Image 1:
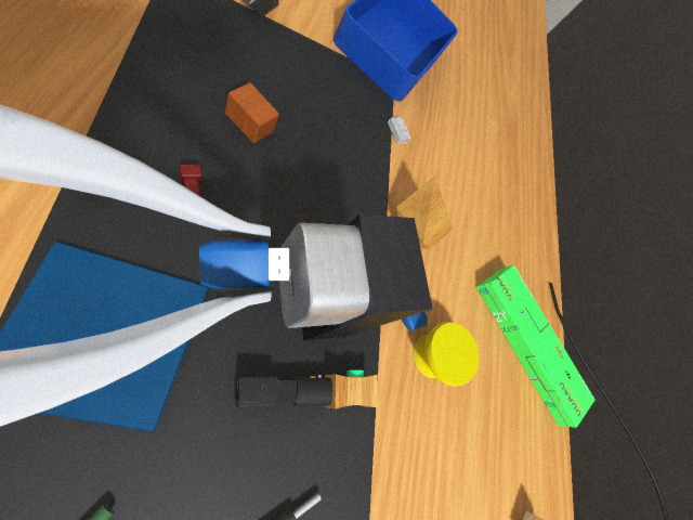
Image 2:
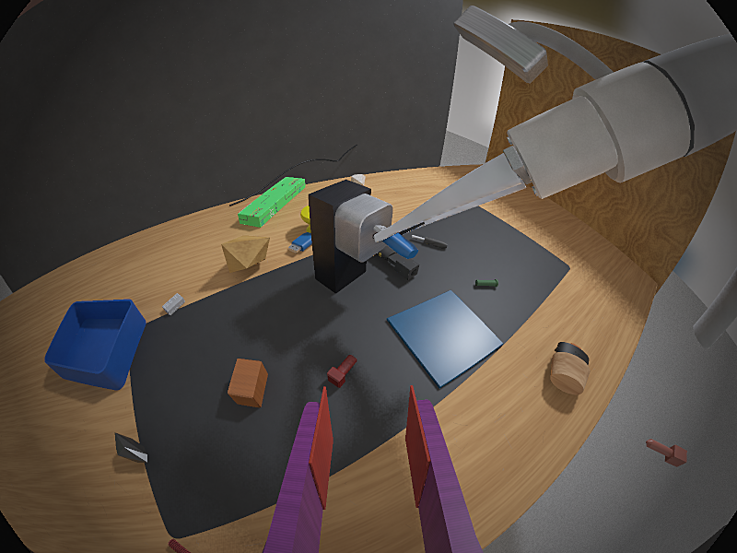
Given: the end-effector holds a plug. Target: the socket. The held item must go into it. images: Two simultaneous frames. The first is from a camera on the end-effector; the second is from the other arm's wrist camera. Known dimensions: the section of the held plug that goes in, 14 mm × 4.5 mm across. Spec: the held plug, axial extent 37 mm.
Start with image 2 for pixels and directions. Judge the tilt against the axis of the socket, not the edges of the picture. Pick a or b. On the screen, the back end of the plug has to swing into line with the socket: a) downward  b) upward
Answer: b
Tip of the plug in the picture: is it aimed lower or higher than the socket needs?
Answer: higher
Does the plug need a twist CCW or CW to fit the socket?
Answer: It needs a 27° twist CCW.
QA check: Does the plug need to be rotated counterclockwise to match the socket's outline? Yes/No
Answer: Yes
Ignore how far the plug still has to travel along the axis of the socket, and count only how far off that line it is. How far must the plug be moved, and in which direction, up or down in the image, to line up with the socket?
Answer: 5 mm down
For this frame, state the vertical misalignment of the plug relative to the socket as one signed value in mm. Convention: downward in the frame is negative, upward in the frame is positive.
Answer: +5 mm
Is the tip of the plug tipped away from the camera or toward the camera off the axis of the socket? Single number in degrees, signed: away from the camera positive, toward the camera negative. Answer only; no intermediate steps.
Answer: -5
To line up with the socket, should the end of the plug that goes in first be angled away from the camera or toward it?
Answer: away
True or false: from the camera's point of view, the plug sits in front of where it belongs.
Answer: True
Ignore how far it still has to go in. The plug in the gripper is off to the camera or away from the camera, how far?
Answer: To the camera, 12 mm.
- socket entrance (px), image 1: [291, 283]
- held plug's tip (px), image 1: [288, 263]
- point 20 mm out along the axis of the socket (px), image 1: [248, 284]
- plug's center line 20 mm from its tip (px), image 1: [242, 264]
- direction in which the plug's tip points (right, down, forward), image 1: [0.96, -0.02, 0.27]
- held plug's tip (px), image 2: [377, 227]
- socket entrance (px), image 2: [378, 233]
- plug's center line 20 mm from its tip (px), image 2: [396, 241]
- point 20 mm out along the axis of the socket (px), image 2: [397, 243]
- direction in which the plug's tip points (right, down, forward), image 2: [-0.71, -0.61, 0.34]
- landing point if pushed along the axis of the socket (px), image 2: [374, 225]
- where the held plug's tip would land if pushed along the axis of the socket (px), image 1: [297, 263]
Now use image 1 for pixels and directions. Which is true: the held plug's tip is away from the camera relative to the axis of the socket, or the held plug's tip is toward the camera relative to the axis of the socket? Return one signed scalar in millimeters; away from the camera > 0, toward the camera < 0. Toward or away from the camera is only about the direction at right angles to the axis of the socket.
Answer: -9
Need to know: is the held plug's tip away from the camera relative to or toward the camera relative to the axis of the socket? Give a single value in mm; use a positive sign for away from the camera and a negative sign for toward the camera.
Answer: -9
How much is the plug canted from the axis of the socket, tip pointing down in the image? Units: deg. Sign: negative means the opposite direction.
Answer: -1
